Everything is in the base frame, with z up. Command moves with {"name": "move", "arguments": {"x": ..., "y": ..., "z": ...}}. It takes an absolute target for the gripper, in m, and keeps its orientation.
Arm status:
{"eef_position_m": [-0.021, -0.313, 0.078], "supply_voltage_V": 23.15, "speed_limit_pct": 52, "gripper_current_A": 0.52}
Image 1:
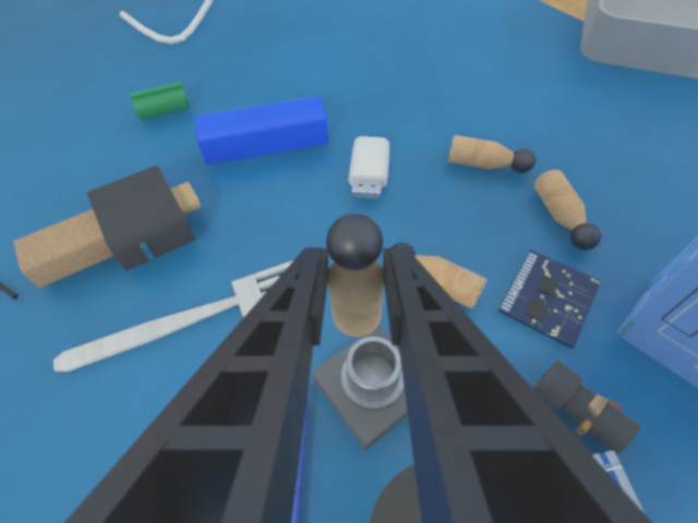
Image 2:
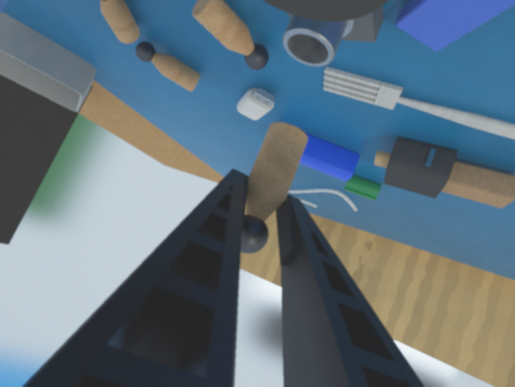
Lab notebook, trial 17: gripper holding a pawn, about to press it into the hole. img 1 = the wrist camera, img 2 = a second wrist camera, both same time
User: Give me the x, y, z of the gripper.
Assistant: [-0.021, -0.313, 0.078]
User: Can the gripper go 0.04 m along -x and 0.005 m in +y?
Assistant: {"name": "move", "arguments": {"x": -0.061, "y": -0.308, "z": 0.078}}
